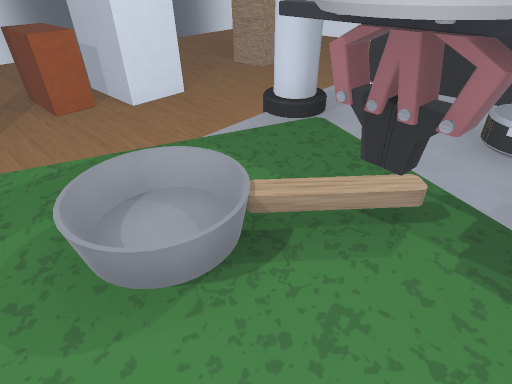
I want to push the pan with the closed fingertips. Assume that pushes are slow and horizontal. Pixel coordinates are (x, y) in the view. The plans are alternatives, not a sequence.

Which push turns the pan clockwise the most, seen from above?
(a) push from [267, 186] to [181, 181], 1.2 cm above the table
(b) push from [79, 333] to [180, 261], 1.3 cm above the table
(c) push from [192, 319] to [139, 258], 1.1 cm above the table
(c)
